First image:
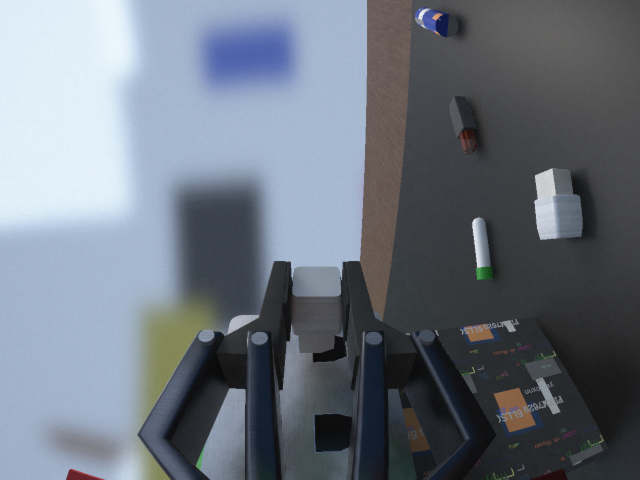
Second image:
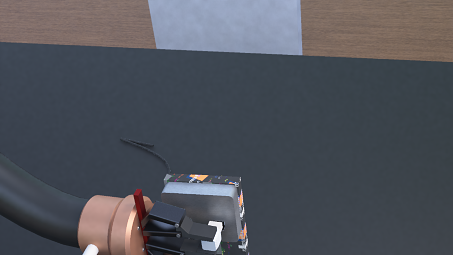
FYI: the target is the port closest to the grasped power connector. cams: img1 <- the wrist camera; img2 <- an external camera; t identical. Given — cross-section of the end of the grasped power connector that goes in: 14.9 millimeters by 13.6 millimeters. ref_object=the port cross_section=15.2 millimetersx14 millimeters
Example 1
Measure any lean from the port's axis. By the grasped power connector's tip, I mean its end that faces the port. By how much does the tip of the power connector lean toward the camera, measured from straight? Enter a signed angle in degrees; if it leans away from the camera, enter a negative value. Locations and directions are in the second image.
3°
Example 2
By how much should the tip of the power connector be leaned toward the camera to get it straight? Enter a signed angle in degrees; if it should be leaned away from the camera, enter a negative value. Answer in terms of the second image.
-3°
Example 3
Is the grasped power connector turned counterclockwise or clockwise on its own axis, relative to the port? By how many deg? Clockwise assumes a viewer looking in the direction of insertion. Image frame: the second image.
clockwise, 2°
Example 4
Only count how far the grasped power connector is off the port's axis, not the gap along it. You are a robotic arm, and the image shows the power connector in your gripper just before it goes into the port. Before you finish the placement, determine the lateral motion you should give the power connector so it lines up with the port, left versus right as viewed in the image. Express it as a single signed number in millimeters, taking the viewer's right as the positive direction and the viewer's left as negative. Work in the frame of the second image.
+2.1 mm
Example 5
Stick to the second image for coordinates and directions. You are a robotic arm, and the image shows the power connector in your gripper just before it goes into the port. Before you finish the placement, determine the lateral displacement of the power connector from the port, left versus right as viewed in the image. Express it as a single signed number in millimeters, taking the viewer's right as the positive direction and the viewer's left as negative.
-2.1 mm
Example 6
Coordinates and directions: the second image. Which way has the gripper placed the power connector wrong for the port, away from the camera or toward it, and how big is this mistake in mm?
Toward the camera, 4.6 mm.
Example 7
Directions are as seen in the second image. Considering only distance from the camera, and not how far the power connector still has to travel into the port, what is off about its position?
It is too close to the camera
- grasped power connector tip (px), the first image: [316, 338]
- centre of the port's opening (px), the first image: [329, 347]
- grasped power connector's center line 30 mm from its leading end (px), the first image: [316, 284]
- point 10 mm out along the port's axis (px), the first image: [328, 331]
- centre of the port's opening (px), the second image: [218, 225]
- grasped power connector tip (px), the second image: [216, 225]
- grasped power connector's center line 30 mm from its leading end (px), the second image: [209, 244]
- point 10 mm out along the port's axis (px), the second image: [216, 231]
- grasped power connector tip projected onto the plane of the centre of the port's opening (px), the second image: [217, 222]
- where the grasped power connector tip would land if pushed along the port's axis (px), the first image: [317, 349]
